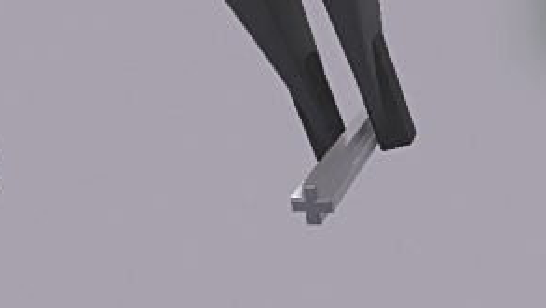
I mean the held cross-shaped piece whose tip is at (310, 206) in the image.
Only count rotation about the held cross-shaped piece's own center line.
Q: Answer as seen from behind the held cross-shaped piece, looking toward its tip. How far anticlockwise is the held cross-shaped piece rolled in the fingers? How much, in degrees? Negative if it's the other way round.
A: +14

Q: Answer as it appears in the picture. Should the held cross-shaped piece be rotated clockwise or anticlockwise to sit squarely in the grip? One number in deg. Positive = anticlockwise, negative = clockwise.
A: +14

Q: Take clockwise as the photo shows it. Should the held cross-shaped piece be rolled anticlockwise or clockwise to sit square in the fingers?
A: anticlockwise

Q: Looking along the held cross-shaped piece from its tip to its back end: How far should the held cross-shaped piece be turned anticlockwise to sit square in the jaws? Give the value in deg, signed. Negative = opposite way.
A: +14
